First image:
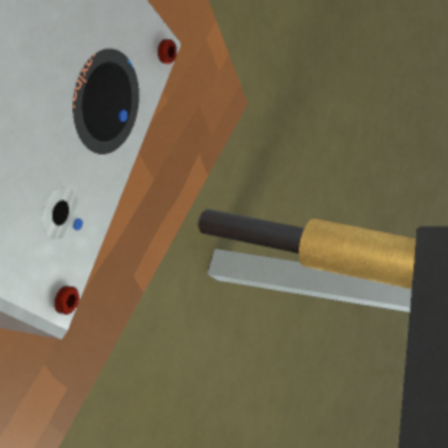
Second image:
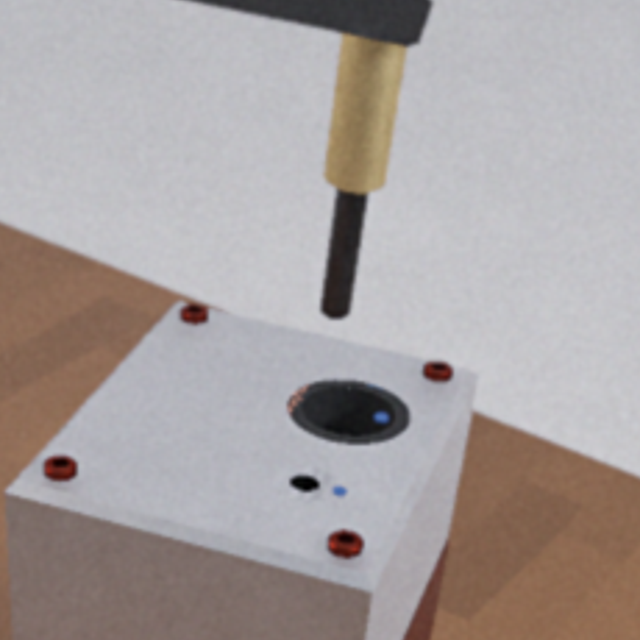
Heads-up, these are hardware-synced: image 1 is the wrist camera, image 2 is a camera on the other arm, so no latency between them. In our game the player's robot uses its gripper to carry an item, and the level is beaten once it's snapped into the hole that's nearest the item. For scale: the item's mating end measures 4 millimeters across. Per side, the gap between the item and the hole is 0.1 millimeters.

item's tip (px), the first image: (202, 220)
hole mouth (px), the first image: (60, 212)
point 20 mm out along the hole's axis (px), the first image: (171, 229)
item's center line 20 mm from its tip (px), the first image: (321, 244)
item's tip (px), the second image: (334, 314)
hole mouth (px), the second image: (304, 483)
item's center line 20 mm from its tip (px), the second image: (356, 161)
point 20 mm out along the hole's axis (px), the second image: (319, 351)
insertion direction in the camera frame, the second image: [-0.07, 0.76, 0.65]
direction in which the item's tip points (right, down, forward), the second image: [-0.09, 0.73, 0.68]
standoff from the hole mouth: 24.1 mm
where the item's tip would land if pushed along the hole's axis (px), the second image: (315, 475)
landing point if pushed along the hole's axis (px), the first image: (69, 200)
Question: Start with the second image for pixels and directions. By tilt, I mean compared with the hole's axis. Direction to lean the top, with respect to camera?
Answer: Away from the camera.
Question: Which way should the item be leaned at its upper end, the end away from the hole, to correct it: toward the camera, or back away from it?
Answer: Back away from it
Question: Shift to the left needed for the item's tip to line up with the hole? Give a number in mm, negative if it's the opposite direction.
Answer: 1.4
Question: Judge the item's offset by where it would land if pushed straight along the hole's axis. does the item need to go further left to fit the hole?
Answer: yes
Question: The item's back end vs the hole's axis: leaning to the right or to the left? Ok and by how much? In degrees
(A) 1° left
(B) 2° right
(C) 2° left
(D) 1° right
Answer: B
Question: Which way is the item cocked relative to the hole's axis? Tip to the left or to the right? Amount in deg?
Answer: left, 2°
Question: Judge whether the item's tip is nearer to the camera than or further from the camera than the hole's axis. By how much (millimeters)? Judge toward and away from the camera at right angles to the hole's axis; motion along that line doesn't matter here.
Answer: further, 2.2 mm
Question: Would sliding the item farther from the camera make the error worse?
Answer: Yes
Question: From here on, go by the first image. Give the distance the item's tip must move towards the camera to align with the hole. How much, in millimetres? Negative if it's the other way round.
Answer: 1.5
